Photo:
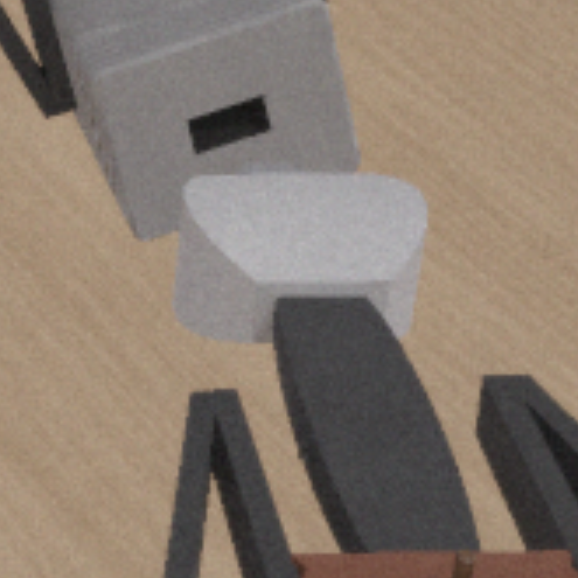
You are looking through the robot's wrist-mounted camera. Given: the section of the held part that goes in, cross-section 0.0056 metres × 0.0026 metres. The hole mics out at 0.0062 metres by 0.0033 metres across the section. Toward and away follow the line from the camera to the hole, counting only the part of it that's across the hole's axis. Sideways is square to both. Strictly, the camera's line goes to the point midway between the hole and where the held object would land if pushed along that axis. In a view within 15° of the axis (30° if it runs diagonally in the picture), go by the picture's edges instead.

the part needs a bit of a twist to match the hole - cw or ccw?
ccw
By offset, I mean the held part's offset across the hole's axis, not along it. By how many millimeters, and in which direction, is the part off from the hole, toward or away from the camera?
1.3 mm toward the camera
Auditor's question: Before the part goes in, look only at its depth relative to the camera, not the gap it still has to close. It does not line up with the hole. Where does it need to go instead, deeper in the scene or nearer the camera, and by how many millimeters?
Deeper in the scene, 1.3 mm
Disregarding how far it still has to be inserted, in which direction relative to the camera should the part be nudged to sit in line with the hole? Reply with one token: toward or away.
away
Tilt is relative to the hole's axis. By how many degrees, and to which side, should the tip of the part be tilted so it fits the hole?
5.3° to the left
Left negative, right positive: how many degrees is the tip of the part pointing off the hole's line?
5.3°
